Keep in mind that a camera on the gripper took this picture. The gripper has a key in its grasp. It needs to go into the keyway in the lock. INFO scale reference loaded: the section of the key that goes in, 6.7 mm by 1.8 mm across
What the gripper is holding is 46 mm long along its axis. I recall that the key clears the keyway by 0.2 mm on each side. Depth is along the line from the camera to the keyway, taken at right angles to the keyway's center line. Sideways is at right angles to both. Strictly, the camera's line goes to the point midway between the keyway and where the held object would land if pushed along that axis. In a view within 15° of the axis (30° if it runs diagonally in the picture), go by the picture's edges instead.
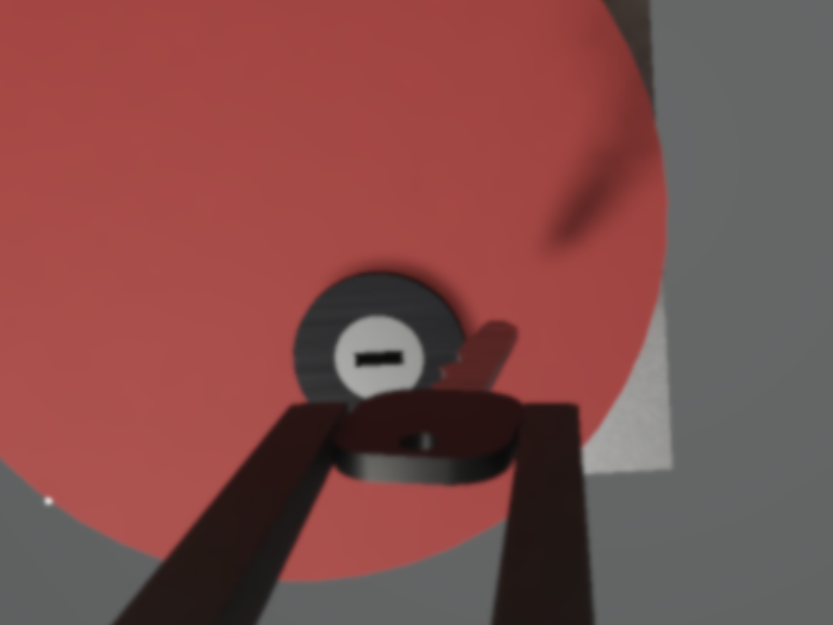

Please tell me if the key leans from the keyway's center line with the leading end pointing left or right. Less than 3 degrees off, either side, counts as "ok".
Right
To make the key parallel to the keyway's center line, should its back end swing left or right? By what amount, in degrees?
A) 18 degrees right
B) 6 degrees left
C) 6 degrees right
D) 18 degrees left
C
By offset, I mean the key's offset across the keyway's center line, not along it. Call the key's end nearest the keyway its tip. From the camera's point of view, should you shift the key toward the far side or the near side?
The far side
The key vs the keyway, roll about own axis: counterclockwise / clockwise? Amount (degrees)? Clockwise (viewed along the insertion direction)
3 degrees clockwise
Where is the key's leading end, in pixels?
(497, 326)
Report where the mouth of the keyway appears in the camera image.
(379, 358)
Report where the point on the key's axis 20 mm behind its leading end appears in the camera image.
(466, 376)
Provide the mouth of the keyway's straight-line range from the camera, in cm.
17.1 cm
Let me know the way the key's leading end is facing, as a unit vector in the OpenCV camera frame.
[0.11, -0.16, 0.98]
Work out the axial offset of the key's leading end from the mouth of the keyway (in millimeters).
8.2
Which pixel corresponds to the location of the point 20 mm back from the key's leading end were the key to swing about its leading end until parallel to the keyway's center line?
(484, 377)
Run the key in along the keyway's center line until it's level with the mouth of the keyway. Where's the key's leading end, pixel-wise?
(501, 308)
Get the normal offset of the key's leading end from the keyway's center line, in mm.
19.4
